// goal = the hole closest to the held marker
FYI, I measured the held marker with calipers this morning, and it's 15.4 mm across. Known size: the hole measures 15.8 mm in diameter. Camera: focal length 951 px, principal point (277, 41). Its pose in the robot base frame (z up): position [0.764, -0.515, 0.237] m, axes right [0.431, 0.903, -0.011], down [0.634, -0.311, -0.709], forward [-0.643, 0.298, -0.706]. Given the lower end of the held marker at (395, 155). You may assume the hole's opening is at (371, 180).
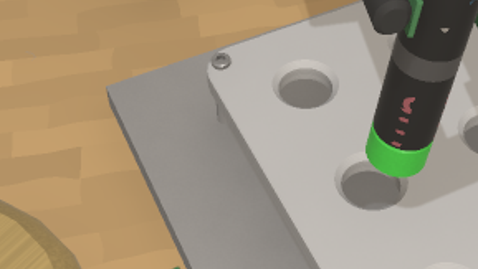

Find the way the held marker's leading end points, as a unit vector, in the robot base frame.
[-0.02, -0.14, -0.99]

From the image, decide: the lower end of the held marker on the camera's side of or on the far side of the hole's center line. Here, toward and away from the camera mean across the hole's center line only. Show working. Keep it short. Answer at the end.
Leading end at (395, 155), hole at (371, 180)
Gap along the axis ≈ 14.6 mm
Pushed straight in, it lands at (390, 190)
Its miss has a component of 8.2 px towards the camera
Scale that way ≈ 3.07 px/mm
Offset = 8.2 / 3.07 = 2.7 mm
Answer: camera's side

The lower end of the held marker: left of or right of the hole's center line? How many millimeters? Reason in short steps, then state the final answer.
Leading end at (395, 155), hole at (371, 180)
Gap along the axis ≈ 14.6 mm
Pushed straight in, it lands at (390, 190)
Its miss has a component of 20.6 px right
Scale that way ≈ 3.84 px/mm
Offset = 20.6 / 3.84 = 5.4 mm
Answer: 5.4 mm right

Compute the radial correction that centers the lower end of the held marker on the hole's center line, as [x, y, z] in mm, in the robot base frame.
[-5.3, -2.9, 0.0]

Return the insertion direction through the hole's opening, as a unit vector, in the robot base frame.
[0.00, 0.00, -1.00]

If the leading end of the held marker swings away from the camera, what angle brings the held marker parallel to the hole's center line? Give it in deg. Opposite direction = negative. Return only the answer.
4

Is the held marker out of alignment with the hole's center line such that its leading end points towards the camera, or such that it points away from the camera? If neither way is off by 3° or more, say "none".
towards

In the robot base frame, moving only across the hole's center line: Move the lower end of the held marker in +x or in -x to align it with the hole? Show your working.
Move right ≈ -5.4 mm, along [0.57, 0.82, 0.00]
Move away from the camera ≈ 2.7 mm, along [-0.82, 0.57, 0.00]
x: -5.4 × 0.57 + 2.7 × -0.82 = -5.3 mm
Answer: -x

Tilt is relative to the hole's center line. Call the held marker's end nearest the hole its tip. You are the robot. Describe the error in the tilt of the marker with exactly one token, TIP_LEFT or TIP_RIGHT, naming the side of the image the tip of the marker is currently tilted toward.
TIP_LEFT
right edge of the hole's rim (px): (401, 183)
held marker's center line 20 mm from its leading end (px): (412, 100)
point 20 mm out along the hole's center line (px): (375, 131)
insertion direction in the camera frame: [0.01, 0.71, 0.71]
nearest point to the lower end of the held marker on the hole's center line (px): (374, 145)
